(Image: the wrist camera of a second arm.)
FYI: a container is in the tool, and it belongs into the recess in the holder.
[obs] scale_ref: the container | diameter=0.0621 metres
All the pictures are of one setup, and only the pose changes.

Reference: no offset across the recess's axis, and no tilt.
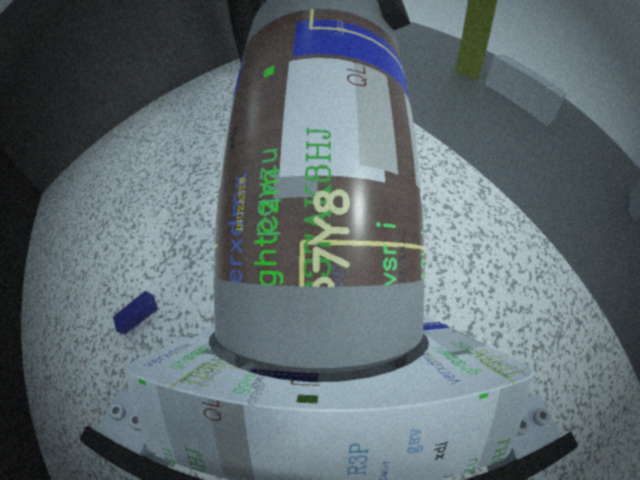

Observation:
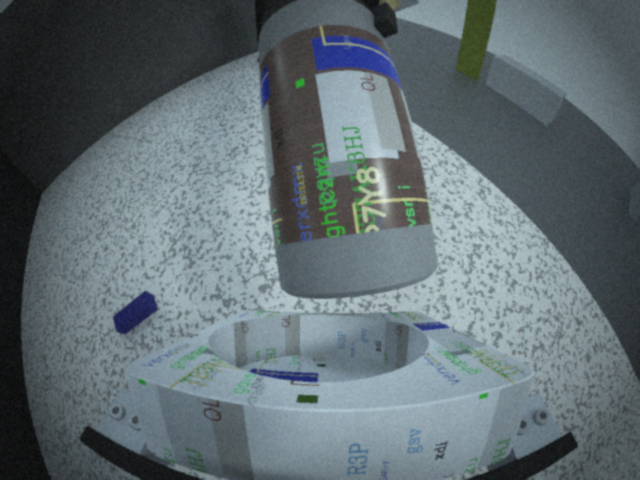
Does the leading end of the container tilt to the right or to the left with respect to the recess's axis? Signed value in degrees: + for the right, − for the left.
8

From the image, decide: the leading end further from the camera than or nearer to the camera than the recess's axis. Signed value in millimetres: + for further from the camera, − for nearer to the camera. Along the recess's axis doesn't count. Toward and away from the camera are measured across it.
24.6

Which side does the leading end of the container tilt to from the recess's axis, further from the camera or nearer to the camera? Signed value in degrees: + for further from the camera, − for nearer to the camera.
6
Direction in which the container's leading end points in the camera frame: [0.14, 0.99, -0.02]

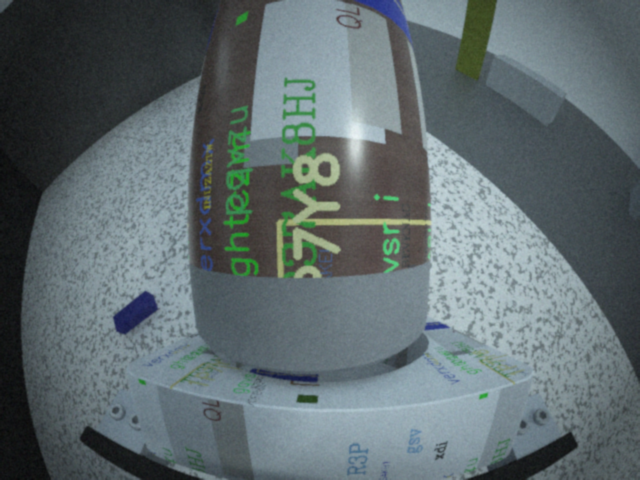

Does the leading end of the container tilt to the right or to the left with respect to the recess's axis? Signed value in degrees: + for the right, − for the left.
1

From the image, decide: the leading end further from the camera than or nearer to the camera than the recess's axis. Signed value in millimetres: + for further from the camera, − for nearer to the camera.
-6.7

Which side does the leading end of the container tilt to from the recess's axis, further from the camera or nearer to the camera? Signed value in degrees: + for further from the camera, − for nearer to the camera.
9
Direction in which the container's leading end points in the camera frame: [0.01, 1.00, 0.04]

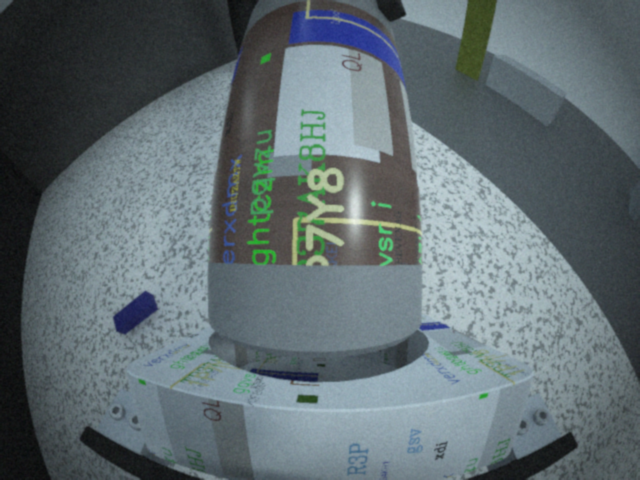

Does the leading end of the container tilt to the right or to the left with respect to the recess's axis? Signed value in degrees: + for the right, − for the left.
0

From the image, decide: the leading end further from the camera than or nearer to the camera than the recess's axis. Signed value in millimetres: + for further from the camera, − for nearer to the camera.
-1.3

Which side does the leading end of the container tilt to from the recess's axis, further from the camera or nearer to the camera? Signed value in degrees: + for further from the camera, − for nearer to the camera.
0
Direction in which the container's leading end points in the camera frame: [-0.01, 0.99, -0.11]

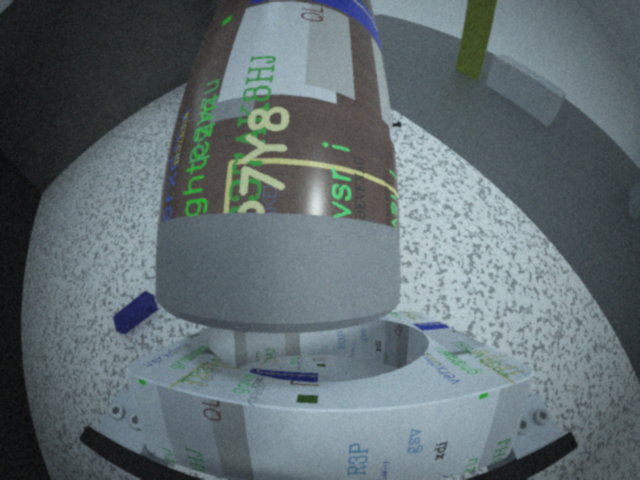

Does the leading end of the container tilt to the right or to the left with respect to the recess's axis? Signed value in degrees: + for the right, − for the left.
0

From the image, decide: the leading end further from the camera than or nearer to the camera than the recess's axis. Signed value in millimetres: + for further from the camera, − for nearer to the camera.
-10.1

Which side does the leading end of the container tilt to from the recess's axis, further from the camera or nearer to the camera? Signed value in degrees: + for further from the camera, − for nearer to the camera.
0
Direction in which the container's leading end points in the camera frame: [-0.01, 0.99, -0.11]

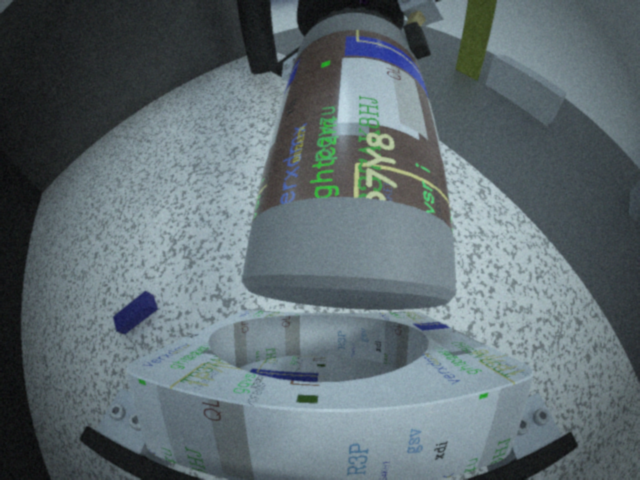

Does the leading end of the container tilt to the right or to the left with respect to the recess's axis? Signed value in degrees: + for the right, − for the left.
-4

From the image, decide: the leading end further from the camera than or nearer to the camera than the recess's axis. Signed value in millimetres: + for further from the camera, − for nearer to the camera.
-2.3

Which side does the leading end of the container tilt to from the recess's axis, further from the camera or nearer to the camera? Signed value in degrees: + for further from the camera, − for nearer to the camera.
-13
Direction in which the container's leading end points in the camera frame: [-0.09, 0.94, -0.33]

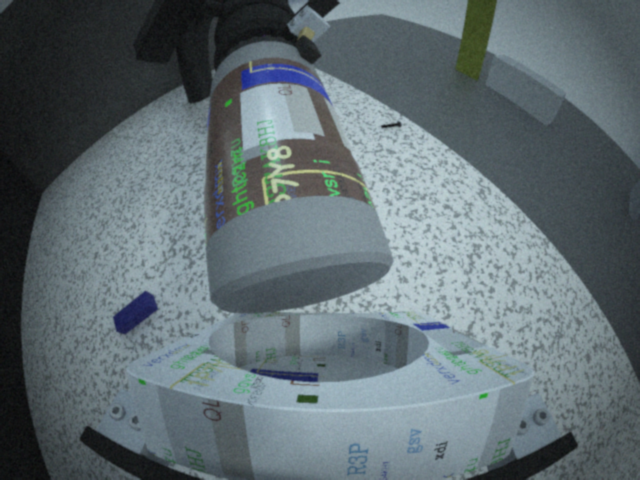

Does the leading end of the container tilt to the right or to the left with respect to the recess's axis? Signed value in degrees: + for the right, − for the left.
13

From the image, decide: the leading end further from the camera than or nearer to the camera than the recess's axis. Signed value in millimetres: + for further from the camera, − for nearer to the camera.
7.7

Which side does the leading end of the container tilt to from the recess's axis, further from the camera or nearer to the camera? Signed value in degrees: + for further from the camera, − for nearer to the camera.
-17
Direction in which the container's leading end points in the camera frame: [0.24, 0.90, -0.37]

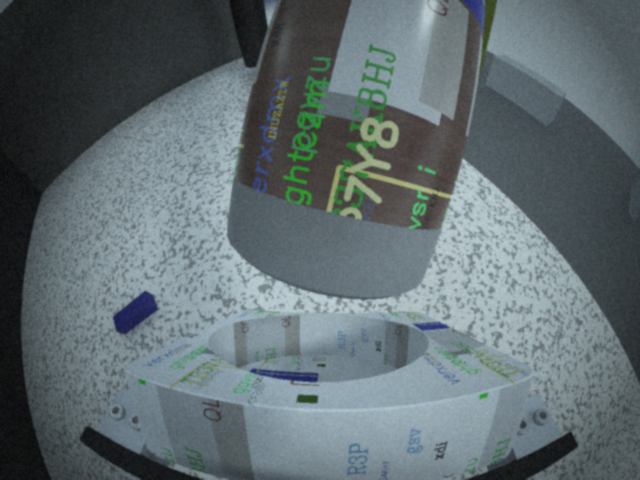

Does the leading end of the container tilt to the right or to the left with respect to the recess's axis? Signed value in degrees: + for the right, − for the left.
-12

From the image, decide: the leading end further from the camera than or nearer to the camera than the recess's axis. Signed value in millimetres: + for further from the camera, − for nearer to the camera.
2.4

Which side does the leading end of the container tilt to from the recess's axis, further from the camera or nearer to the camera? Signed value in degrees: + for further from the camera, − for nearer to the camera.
25
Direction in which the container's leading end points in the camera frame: [-0.22, 0.93, 0.31]
